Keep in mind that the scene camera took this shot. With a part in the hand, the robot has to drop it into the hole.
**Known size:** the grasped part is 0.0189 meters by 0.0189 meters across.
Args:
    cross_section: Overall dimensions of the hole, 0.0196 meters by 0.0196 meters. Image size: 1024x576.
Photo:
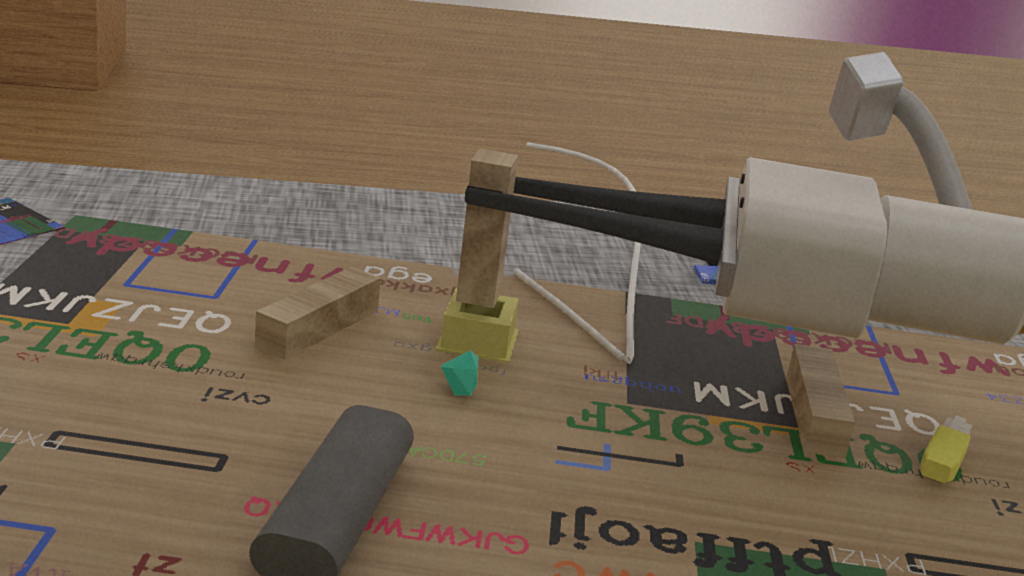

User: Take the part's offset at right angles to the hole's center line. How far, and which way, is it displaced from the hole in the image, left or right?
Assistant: 2.3 mm left

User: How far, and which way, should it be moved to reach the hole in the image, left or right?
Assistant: 2.3 mm right
